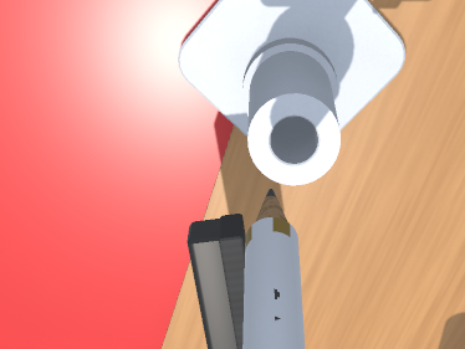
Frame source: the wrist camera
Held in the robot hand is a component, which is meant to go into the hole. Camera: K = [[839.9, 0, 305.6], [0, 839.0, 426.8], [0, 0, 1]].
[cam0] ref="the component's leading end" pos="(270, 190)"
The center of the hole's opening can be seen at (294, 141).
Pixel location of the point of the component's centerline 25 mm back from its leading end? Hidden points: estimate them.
(271, 245)

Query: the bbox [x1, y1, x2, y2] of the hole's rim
[270, 116, 318, 164]

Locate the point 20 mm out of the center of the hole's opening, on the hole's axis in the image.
(296, 172)

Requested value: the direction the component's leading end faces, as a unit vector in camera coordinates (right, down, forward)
[-0.04, -0.68, 0.73]

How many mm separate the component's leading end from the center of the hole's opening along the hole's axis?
21.3 mm

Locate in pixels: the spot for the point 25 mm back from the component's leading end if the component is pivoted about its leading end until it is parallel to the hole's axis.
(271, 238)

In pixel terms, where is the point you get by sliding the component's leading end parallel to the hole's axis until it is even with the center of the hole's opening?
(270, 156)

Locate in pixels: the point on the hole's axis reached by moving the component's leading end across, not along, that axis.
(296, 174)

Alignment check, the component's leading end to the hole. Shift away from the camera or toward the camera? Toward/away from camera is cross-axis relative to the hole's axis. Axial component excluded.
Toward

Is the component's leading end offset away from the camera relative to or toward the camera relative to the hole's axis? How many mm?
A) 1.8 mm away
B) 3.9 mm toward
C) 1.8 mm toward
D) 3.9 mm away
D

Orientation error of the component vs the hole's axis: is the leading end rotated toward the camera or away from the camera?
Toward

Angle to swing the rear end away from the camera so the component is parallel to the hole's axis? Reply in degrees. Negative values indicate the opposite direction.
-4

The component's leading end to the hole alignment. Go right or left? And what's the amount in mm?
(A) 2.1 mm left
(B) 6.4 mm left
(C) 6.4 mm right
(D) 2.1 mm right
C

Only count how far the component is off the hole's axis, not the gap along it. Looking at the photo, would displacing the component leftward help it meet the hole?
No
